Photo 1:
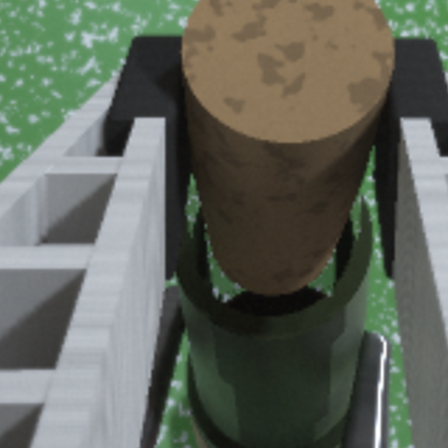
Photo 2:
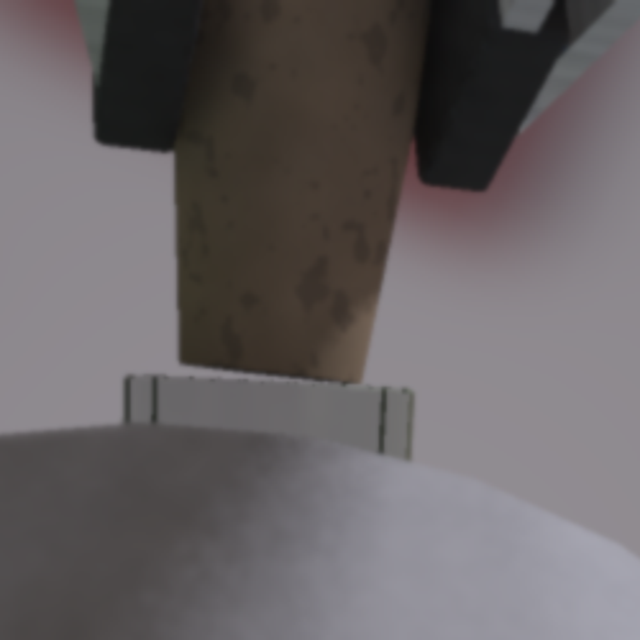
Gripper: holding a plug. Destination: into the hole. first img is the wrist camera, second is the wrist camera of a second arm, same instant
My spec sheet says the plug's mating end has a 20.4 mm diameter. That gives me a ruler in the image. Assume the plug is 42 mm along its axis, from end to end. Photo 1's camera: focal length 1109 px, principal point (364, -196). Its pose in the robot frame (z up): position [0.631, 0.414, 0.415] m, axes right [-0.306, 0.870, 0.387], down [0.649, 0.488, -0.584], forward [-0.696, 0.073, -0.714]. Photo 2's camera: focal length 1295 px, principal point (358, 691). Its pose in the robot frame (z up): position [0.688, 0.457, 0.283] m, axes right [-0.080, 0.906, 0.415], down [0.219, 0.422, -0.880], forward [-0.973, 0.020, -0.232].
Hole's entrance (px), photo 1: (273, 234)
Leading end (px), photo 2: (270, 374)

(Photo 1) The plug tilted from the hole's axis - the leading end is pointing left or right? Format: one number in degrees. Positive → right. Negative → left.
-3
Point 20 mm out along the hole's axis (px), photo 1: (269, 155)
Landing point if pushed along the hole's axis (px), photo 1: (273, 233)
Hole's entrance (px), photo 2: (270, 381)
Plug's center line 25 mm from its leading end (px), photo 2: (298, 71)
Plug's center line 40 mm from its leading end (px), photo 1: (288, 54)
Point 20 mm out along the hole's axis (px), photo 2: (278, 139)
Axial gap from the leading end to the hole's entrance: 0.6 mm
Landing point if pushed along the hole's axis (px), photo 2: (270, 381)
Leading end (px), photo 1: (273, 231)
